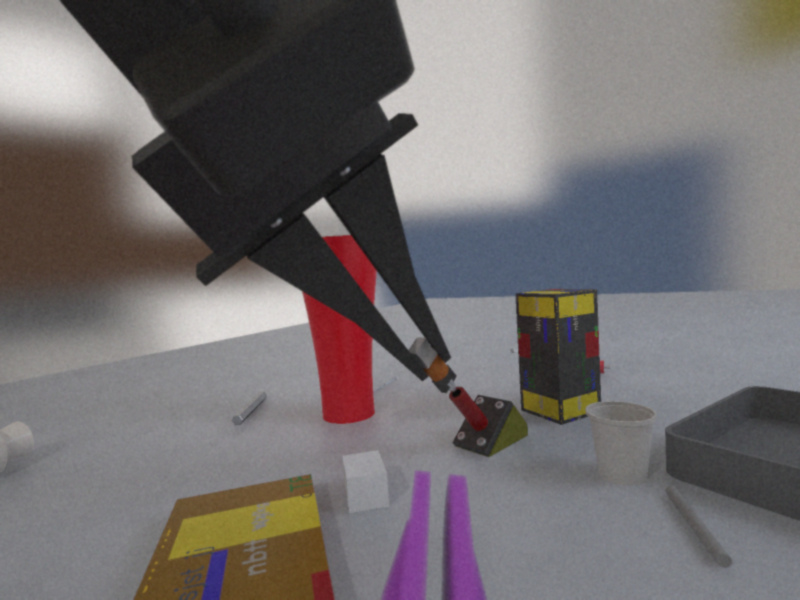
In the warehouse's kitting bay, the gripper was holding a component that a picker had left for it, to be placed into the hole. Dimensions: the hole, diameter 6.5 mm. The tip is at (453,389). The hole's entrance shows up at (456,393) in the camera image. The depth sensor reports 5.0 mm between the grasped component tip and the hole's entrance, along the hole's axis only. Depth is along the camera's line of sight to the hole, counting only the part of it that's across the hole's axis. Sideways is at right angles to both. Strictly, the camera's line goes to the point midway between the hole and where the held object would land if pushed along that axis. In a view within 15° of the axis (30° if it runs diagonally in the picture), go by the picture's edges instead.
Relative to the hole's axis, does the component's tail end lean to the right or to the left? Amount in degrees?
Left, 2°

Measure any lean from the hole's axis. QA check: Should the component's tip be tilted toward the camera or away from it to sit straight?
The tip should be tilted 5° away from the camera.

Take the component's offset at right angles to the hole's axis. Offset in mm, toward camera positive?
1.4 mm

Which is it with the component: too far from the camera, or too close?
Too close to the camera, 1.4 mm.
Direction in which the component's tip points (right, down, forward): [0.57, 0.71, 0.42]
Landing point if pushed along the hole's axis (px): (457,394)
